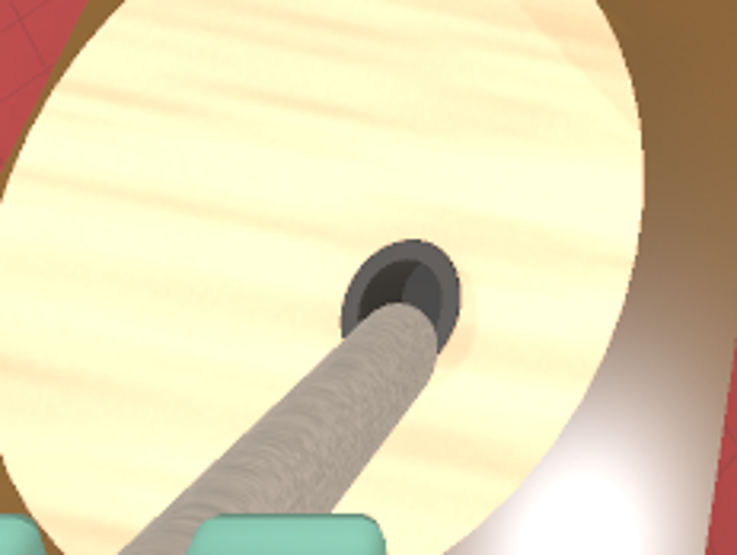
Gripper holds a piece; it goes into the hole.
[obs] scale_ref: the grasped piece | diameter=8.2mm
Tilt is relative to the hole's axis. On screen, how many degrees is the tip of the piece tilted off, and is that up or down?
13.0°, up

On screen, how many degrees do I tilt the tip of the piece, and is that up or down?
13.0°, down

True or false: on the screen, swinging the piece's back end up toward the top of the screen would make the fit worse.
False

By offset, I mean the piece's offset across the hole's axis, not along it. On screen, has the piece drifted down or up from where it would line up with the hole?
Down

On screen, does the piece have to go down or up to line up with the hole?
Up

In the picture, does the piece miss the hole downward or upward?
It misses downward in the picture.

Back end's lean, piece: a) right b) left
b

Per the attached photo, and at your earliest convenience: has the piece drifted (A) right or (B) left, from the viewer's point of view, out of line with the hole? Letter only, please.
A

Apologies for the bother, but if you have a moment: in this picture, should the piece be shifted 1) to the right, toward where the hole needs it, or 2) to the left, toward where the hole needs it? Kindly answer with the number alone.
2

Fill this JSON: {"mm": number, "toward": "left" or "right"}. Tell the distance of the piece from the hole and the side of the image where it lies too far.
{"mm": 2.9, "toward": "right"}
